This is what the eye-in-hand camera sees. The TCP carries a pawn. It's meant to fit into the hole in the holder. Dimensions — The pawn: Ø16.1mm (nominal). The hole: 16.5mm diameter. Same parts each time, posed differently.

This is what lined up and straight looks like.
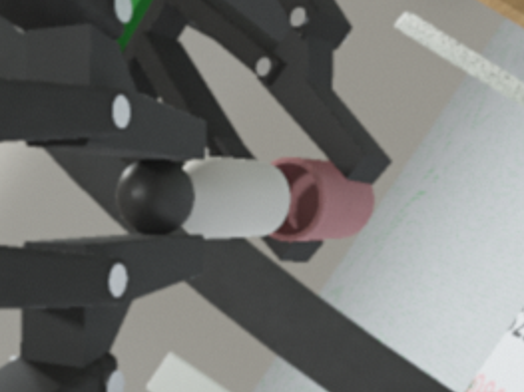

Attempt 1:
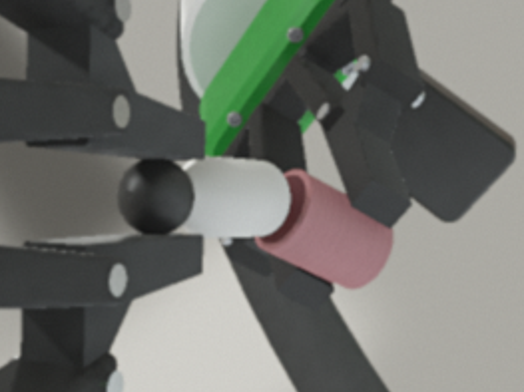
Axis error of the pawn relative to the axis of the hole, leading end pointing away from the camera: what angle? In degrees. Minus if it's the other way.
30

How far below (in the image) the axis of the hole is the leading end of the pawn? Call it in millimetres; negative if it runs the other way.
0.1
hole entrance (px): [280, 209]

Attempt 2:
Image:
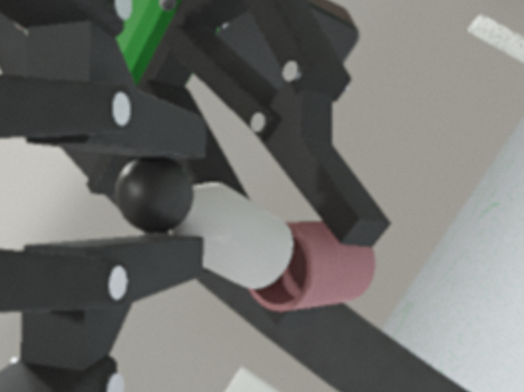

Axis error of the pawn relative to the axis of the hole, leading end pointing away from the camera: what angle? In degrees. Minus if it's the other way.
3

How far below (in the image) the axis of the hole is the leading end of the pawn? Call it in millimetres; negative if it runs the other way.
-3.2
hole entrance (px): [275, 266]

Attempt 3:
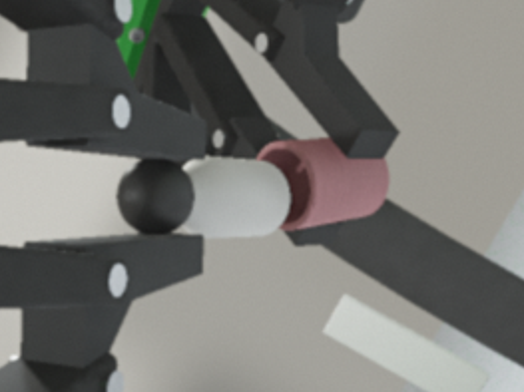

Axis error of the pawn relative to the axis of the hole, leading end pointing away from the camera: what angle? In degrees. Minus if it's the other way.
13

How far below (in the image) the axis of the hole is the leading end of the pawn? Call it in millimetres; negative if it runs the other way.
1.9
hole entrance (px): [281, 186]

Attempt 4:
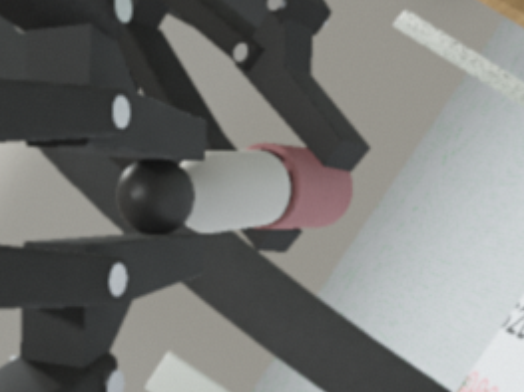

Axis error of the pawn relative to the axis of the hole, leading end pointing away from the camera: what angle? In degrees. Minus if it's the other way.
0

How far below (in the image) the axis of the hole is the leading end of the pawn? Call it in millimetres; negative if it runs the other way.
0.4
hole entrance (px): [261, 185]
